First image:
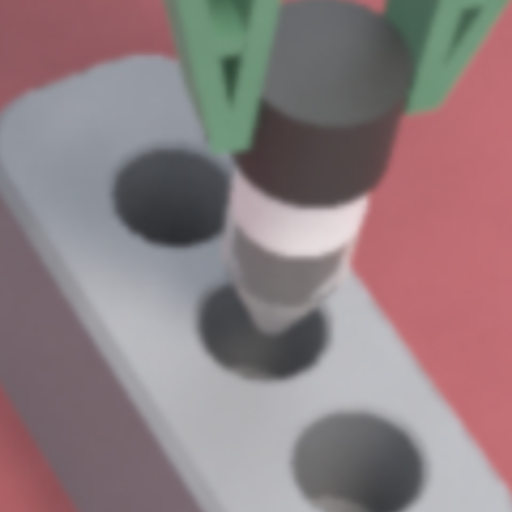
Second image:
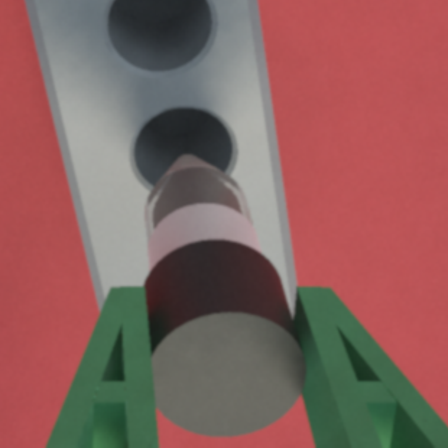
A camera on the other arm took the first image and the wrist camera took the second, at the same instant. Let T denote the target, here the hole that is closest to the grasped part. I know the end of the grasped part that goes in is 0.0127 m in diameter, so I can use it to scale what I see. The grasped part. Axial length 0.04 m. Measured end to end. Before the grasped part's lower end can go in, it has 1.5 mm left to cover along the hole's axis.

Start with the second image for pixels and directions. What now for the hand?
Move the grasped part 0.001 m to the near side. Then push it straight in.
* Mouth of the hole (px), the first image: x=263, y=324
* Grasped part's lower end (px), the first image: x=271, y=321
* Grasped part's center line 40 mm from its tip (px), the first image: x=327, y=62
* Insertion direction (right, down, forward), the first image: [-0.04, 0.51, 0.86]
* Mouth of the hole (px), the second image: x=183, y=154
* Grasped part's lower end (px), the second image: x=187, y=164
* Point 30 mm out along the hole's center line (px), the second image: x=208, y=293
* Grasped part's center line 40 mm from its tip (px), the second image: x=226, y=374
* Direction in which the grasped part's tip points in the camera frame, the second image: [0.00, -0.40, 0.91]
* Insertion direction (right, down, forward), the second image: [0.00, -0.40, 0.91]
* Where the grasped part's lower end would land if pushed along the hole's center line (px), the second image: x=186, y=159
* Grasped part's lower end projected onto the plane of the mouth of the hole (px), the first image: x=269, y=329
